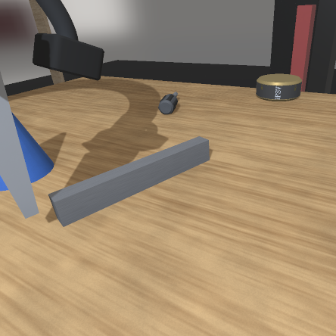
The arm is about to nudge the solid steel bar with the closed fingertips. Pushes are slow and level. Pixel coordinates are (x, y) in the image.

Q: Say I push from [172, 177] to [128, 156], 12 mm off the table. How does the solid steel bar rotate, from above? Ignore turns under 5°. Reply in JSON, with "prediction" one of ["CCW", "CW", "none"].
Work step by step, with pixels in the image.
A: In the image, it goes mostly left.
The center of mass is at [142, 174].
The push's line passes above the center of mass.
Pushing left, above the center of mass, turns it counterclockwise.
Answer: {"prediction": "CCW"}
